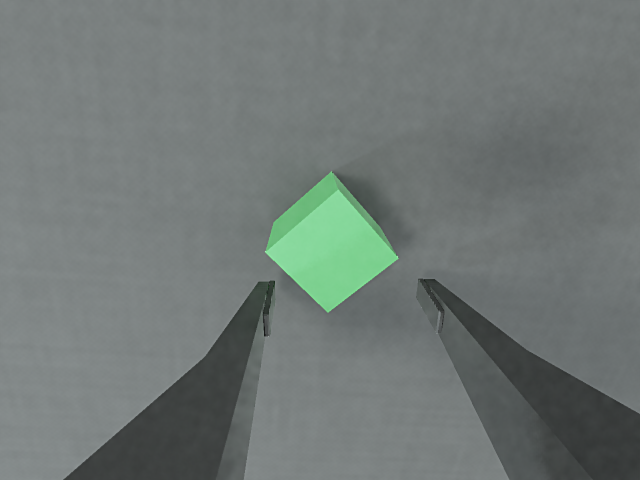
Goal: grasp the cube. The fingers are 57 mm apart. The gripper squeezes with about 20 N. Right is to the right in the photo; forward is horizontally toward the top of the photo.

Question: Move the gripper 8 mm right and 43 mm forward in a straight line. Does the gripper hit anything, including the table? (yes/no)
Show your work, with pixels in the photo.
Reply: Path of the gripper's tip: [346, 288] to [373, 182]
Height above the table: 12 mm to 12 mm
After 18 mm, a finger hits the cube at [271, 256].
Answer: yes
